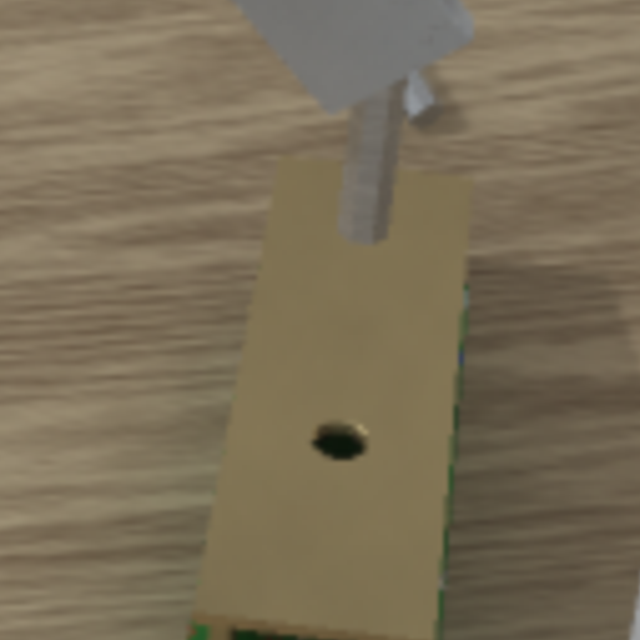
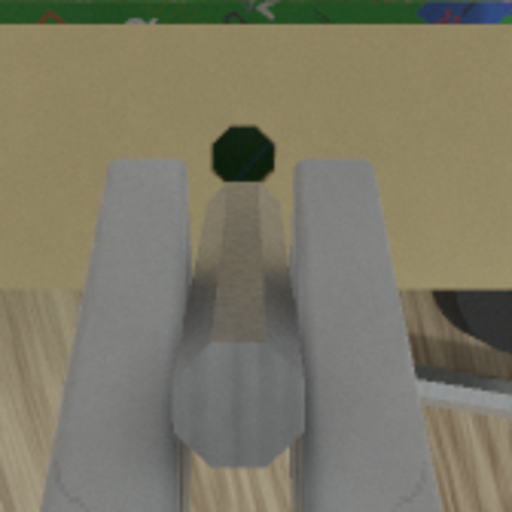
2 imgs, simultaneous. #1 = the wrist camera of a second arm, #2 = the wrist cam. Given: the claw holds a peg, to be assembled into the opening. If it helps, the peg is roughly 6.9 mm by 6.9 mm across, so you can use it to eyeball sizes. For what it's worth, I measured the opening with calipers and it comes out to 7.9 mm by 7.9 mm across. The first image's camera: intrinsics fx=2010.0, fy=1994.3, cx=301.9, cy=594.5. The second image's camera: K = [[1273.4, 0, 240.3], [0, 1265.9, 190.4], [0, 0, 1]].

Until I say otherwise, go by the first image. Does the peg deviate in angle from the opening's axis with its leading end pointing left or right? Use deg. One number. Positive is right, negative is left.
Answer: 0
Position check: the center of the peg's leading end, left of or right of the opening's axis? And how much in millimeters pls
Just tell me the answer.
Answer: Left, 0.2 mm
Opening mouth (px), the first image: (340, 439)
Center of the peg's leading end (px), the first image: (363, 228)
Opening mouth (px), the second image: (242, 157)
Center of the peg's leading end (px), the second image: (243, 216)
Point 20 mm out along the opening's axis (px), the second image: (243, 181)
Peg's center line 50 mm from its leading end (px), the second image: (239, 376)
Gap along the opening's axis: 40.4 mm
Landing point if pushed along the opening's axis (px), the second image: (242, 159)
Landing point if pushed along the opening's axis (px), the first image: (339, 439)
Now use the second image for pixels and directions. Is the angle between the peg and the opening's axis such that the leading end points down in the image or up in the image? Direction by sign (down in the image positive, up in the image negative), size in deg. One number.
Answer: 0
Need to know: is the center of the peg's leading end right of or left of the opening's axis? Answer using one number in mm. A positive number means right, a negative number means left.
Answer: 0.0
